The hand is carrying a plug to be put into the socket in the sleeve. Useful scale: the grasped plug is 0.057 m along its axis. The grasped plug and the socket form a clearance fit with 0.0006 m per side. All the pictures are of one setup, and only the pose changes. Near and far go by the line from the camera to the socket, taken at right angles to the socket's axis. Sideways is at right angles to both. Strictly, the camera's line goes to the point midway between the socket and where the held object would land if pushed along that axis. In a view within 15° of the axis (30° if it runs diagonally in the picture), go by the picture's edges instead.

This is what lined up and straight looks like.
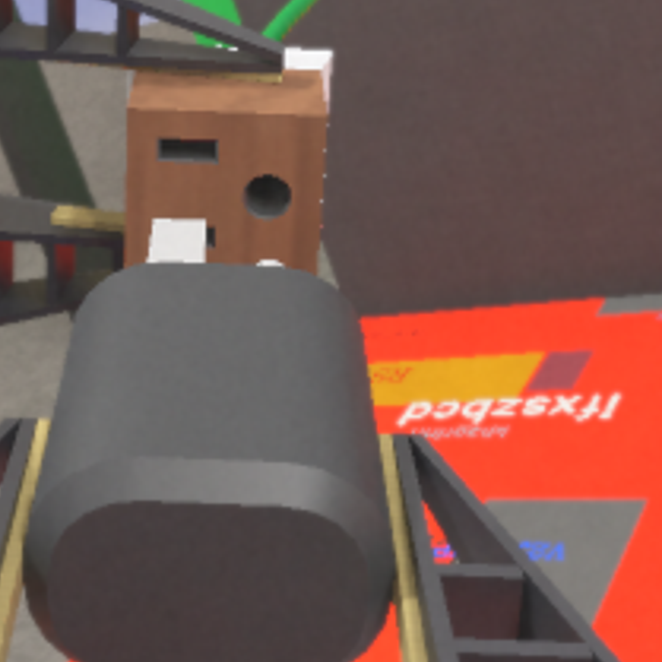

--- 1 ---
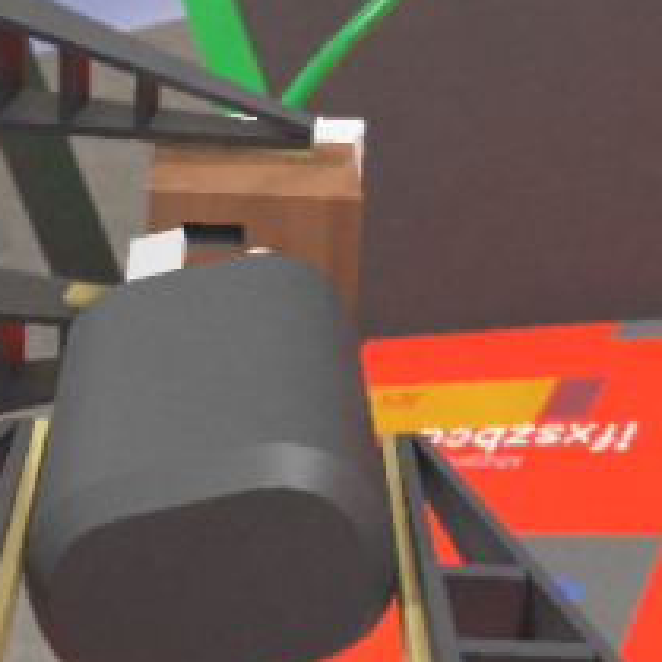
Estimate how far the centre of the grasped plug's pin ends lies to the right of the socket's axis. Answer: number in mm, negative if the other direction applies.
-4.8
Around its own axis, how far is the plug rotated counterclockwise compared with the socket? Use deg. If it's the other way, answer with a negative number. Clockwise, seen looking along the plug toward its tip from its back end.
+16
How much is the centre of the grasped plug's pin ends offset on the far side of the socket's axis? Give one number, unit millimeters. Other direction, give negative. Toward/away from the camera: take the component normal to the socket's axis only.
-4.5
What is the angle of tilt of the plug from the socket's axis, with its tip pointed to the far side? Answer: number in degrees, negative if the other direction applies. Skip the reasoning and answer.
0

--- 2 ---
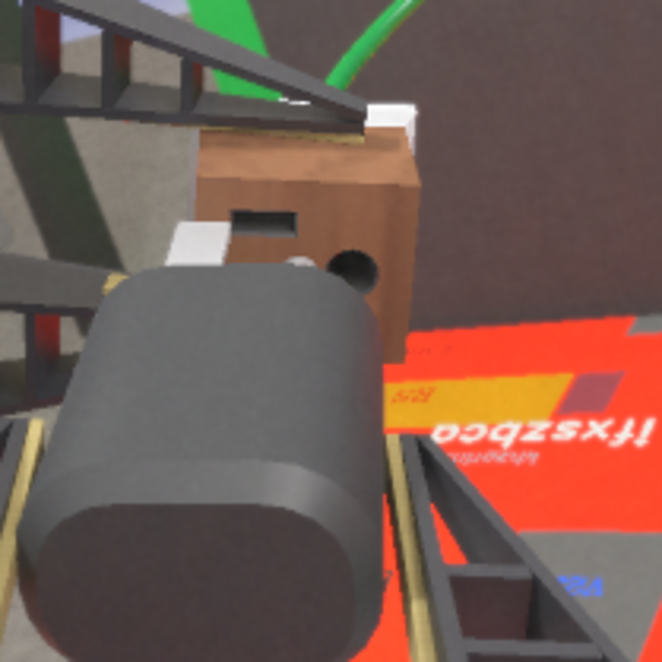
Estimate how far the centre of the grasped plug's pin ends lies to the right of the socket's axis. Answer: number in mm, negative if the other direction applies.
-6.3
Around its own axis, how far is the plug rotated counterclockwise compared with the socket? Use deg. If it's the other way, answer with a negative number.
+6
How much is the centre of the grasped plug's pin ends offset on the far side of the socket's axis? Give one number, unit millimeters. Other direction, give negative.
-0.6

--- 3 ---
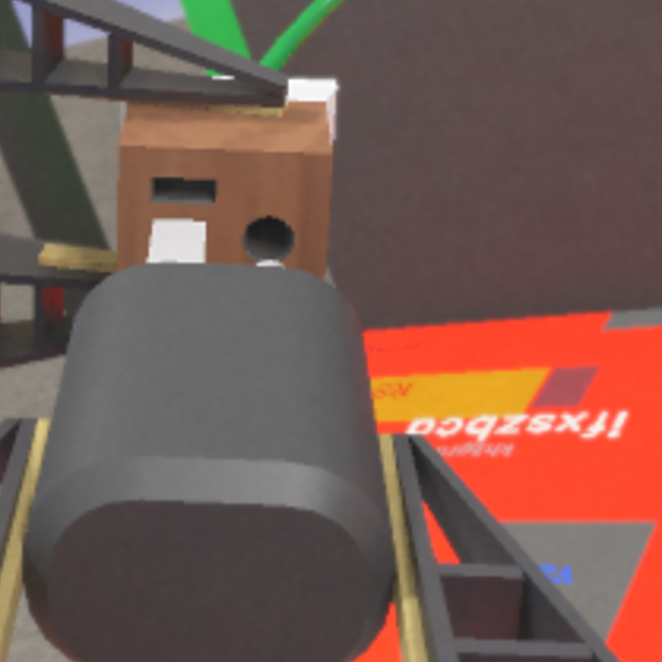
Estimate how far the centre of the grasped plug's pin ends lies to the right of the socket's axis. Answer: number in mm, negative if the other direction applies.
0.0
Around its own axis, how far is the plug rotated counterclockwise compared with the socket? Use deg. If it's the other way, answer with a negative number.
0
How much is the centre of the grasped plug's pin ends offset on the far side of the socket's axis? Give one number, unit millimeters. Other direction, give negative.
+0.3
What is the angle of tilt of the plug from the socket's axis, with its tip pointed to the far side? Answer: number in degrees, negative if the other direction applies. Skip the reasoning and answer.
0

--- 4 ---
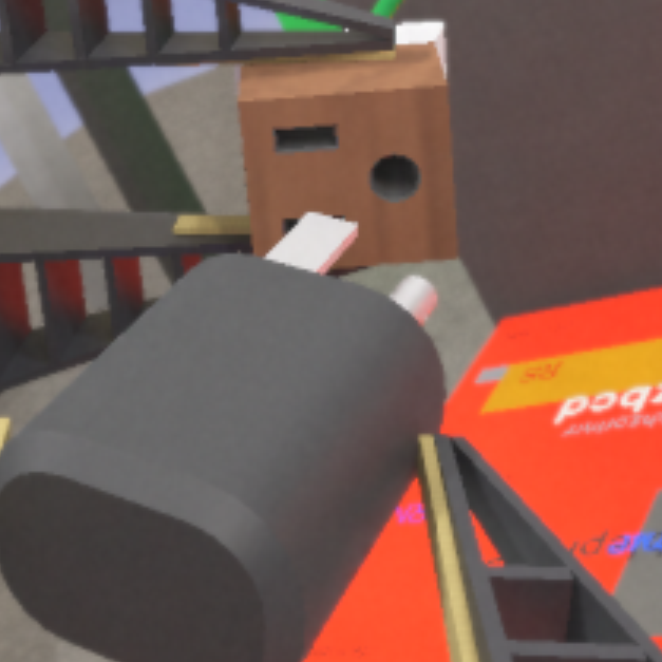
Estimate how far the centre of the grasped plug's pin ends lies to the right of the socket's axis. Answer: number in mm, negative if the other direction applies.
+1.5
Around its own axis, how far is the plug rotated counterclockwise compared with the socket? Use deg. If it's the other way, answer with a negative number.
-8
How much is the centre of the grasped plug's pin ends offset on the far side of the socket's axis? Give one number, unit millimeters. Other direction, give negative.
+4.9
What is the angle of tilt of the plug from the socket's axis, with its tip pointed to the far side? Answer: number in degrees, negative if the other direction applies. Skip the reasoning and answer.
0

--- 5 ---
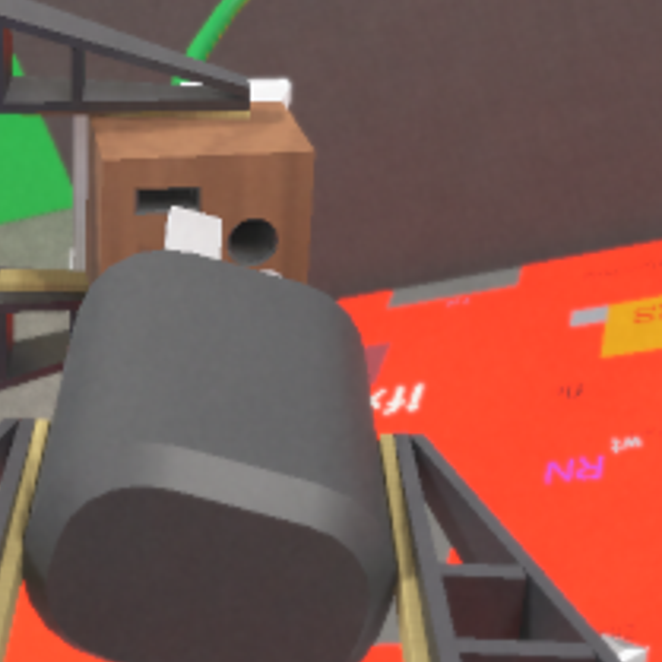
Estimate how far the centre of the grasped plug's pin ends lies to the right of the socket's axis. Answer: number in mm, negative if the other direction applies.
+0.2
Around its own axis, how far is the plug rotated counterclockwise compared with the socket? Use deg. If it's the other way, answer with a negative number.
-15
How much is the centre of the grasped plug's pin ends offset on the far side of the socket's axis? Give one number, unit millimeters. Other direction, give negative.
+0.1

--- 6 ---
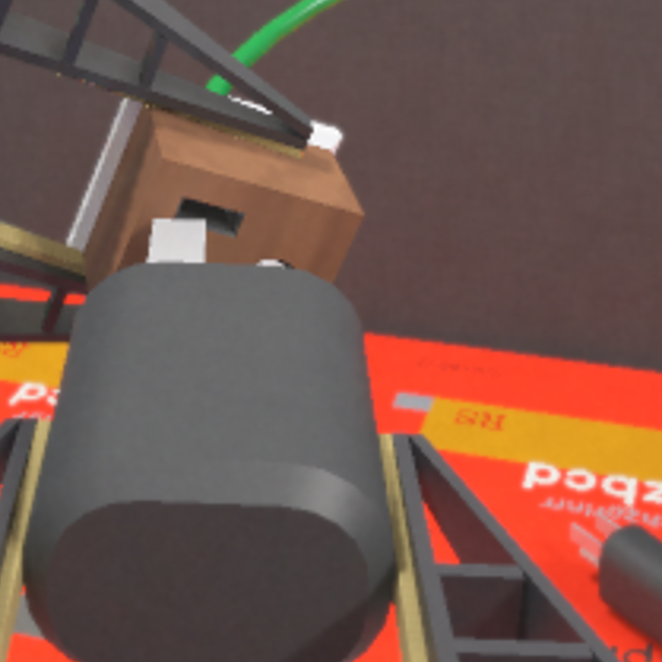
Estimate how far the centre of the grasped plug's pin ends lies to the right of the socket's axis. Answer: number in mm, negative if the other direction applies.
-1.0
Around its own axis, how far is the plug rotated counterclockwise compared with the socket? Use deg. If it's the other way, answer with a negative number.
+19
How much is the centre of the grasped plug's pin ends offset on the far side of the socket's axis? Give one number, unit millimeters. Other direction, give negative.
-1.6
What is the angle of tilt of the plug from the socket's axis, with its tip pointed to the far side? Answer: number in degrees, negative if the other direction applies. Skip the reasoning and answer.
+6

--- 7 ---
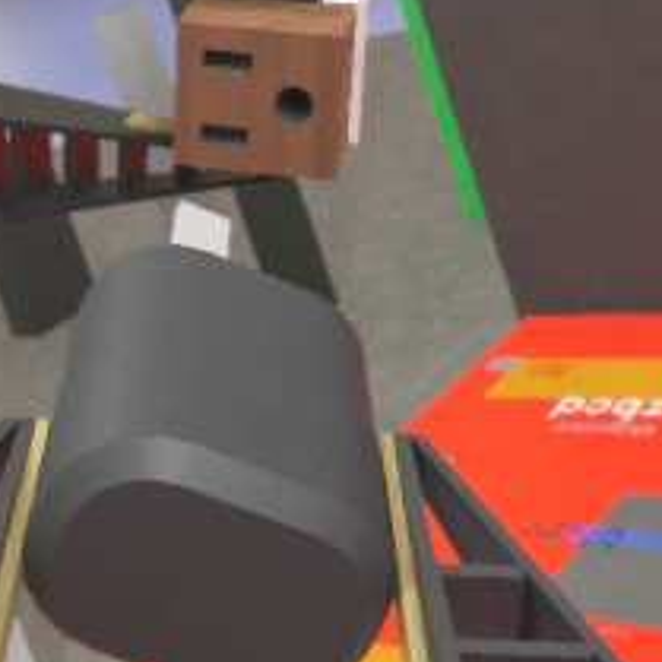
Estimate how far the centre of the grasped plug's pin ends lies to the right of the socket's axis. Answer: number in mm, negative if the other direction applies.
+4.9
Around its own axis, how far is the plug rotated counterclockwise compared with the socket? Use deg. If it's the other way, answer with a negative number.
-21
